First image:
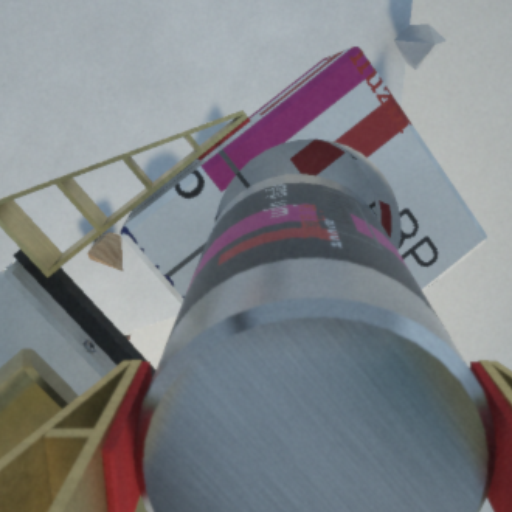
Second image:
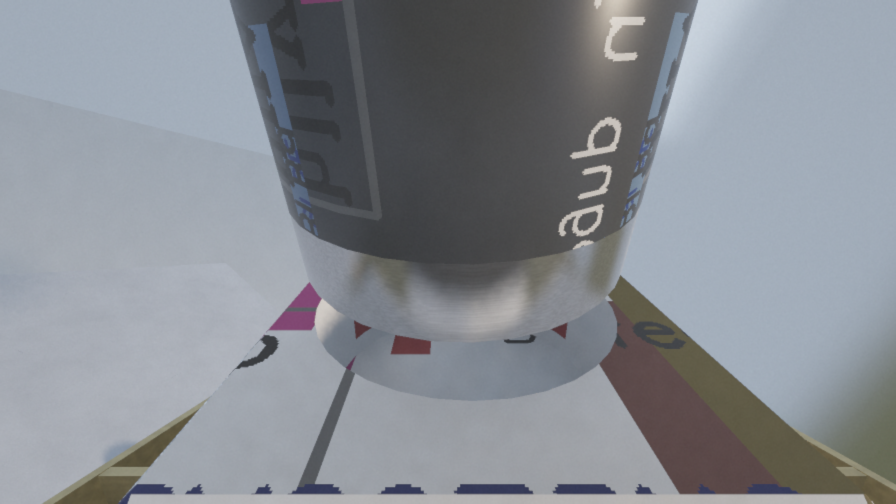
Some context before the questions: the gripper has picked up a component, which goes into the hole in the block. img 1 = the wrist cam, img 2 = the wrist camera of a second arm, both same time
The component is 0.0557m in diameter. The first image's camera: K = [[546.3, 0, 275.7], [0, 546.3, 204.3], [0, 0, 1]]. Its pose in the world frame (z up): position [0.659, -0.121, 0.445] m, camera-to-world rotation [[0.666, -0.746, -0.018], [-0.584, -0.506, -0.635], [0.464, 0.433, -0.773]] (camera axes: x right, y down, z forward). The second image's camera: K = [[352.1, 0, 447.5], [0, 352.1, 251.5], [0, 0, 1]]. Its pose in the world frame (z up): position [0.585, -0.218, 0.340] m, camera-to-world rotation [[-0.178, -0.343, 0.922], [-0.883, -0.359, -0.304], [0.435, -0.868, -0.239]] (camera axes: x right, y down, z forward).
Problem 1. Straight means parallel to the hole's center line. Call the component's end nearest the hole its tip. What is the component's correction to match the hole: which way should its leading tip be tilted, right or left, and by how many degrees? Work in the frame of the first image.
Left, 9 degrees
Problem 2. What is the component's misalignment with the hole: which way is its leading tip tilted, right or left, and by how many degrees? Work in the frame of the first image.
Right, 9 degrees
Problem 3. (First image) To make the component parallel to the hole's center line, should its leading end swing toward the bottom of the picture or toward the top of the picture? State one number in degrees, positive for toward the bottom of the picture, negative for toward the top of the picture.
5
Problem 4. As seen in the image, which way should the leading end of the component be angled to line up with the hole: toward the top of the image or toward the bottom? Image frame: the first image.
bottom
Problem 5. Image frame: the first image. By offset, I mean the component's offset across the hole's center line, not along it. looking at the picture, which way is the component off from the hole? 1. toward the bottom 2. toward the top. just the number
1
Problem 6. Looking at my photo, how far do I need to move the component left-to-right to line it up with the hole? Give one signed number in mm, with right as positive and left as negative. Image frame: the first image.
+7.6 mm
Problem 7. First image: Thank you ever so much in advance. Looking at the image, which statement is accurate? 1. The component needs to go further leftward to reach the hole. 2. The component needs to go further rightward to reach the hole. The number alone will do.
2
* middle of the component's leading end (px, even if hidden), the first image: (296, 261)
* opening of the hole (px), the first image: (309, 235)
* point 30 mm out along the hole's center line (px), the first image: (332, 258)
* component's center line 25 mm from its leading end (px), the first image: (299, 296)
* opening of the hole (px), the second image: (463, 296)
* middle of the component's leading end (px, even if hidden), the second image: (461, 242)
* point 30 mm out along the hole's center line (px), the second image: (465, 162)
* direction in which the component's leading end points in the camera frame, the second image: [0.02, 0.86, 0.52]
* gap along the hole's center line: 16.1 mm
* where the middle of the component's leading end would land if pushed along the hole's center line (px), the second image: (460, 316)
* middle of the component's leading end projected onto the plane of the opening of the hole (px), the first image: (287, 248)
